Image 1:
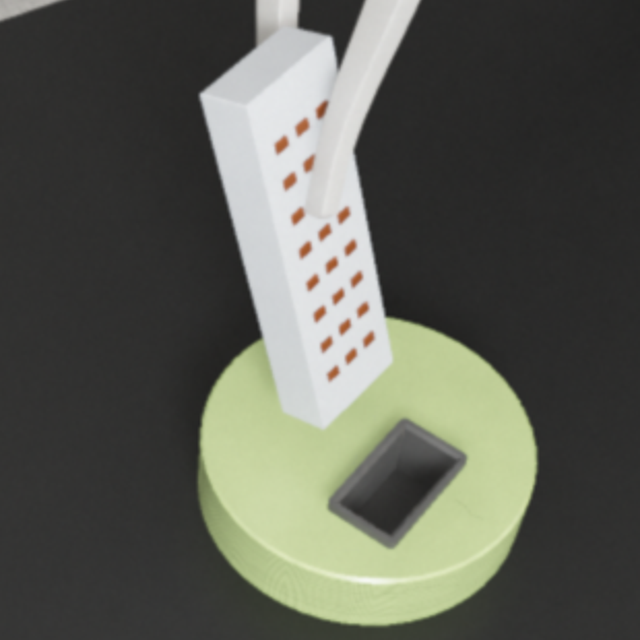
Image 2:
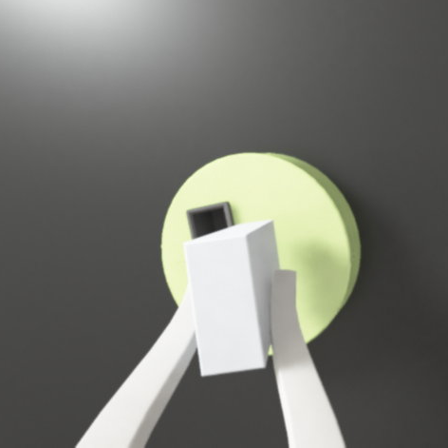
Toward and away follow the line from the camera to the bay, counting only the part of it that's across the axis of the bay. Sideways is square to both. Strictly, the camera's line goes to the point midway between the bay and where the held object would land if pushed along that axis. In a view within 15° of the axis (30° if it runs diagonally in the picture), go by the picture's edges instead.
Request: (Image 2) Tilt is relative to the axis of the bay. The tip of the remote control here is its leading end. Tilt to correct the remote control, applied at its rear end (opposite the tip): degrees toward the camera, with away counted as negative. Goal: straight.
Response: -18°

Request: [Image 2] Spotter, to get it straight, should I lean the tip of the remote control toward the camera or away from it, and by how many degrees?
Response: Toward the camera, 18°

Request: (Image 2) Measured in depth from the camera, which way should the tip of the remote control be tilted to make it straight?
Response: Toward the camera

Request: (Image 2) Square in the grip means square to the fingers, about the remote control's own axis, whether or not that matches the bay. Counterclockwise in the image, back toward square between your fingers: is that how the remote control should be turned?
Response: No

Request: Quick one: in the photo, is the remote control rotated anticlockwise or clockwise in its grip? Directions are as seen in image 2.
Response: It's rotated anticlockwise in its grip.

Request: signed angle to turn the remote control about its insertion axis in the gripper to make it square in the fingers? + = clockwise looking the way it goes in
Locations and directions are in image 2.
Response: +9°

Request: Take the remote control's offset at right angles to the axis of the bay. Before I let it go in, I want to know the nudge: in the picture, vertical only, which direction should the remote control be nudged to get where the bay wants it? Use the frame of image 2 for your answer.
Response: Up

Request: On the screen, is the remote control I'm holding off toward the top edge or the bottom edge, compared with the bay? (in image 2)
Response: bottom

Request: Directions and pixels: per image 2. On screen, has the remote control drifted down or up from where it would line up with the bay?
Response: Down

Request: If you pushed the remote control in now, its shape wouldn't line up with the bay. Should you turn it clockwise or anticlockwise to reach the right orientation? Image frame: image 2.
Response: Turn it anticlockwise.

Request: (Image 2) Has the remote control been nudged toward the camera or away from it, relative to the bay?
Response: Toward it
